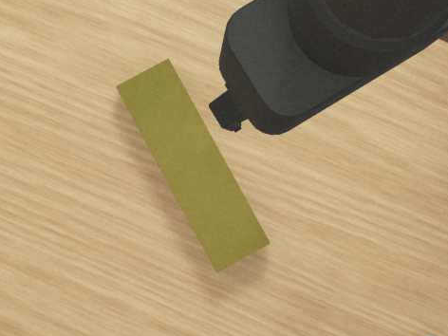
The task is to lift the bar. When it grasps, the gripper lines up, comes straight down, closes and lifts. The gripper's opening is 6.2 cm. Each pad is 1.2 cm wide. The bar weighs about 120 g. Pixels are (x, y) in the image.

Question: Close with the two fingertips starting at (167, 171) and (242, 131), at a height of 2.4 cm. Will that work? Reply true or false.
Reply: false
